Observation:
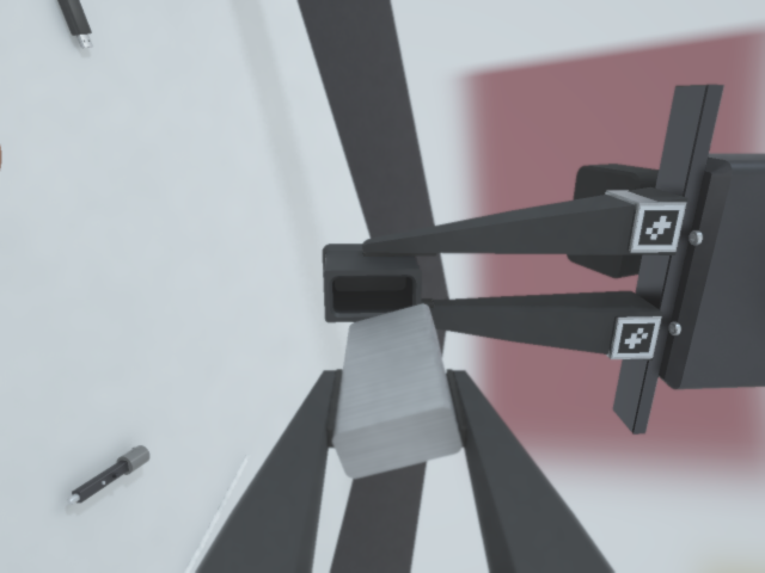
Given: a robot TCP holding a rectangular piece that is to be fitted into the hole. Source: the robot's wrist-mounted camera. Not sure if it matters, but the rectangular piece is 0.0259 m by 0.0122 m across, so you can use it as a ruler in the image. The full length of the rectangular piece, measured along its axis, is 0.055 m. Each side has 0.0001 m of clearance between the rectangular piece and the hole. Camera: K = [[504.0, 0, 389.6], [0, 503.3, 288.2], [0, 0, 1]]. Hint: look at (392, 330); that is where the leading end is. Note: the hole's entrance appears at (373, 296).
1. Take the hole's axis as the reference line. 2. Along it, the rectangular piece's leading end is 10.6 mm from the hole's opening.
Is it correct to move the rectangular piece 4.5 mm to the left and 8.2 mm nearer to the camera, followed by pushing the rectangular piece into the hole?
Not yet. Swing the rectangular piece's tail end 3.5° to the right, pivoting on its leading end. Roll it 16.9° clockwise, as seen from its tail end. Then make that move, and guide it straight in.
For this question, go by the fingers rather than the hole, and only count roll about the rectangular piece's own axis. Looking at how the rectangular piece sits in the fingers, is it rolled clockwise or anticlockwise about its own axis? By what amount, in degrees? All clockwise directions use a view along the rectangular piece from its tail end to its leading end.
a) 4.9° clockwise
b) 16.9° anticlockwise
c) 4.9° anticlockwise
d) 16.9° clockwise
b
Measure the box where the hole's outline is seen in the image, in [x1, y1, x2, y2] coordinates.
[331, 277, 413, 314]
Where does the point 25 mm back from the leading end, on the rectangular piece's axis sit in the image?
(394, 371)
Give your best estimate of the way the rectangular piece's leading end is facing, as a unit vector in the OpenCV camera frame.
[-0.01, -0.36, 0.93]
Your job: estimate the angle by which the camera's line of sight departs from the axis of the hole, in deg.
21.8°
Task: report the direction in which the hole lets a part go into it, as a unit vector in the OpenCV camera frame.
[-0.08, -0.35, 0.93]
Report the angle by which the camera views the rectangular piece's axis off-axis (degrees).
25.7°
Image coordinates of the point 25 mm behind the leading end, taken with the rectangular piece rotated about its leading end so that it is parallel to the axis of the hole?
(400, 371)
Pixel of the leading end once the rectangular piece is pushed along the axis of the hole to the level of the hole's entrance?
(390, 316)
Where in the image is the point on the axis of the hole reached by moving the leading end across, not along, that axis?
(374, 309)
